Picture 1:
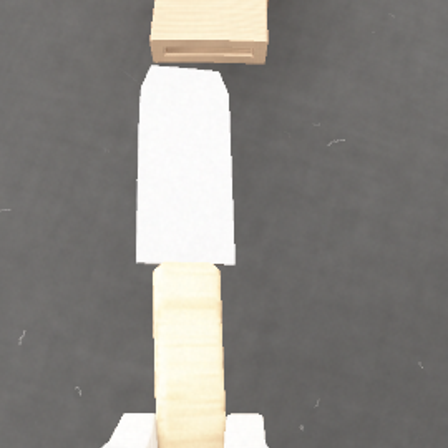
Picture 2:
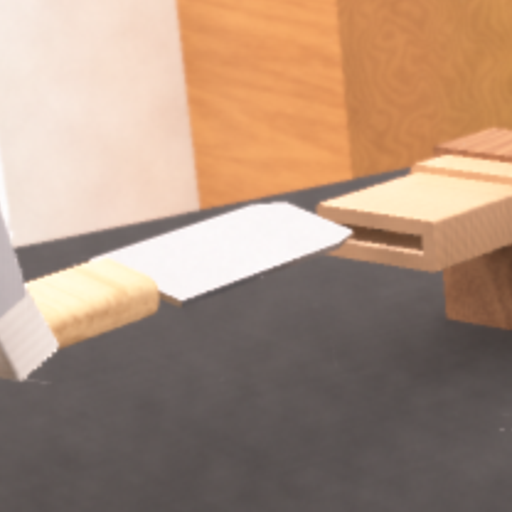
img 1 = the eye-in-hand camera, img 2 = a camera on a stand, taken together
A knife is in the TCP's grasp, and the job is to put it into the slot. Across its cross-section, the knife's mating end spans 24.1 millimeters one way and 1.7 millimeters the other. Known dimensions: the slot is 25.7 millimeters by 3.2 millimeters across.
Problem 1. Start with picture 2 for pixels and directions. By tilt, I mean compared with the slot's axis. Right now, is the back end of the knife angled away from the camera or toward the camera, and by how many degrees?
Toward the camera, 3 degrees

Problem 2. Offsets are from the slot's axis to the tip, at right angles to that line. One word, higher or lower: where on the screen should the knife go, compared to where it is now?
lower

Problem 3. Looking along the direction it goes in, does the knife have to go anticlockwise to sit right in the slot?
Yes

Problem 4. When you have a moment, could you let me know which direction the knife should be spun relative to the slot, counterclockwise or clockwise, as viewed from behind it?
Counterclockwise

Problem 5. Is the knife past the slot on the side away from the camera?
Yes

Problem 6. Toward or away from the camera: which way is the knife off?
Away from the camera

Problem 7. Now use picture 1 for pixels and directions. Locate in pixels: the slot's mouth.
(208, 51)

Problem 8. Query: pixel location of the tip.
(185, 69)

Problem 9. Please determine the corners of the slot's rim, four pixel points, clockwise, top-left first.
(165, 48), (252, 49), (251, 55), (166, 54)

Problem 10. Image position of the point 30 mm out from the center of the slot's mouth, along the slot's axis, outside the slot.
(205, 137)

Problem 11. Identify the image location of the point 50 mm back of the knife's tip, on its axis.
(185, 238)

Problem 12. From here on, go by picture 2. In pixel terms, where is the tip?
(318, 218)

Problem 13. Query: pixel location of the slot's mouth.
(376, 237)

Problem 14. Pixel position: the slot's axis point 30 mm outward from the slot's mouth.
(282, 270)

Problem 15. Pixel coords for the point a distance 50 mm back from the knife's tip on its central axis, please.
(158, 275)

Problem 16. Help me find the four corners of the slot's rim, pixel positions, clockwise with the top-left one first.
(332, 224), (420, 238), (421, 251), (333, 237)

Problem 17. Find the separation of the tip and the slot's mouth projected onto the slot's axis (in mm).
11.1 mm

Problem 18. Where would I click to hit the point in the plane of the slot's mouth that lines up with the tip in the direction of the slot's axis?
(352, 207)

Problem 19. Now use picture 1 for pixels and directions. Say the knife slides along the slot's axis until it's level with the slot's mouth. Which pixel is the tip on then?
(187, 38)
